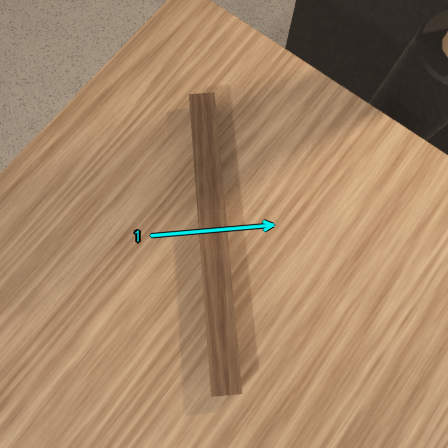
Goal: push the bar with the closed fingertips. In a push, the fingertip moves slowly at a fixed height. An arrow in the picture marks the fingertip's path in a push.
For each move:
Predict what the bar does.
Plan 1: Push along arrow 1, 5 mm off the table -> It slides, and turns clockwise by about 25° (seen from above).
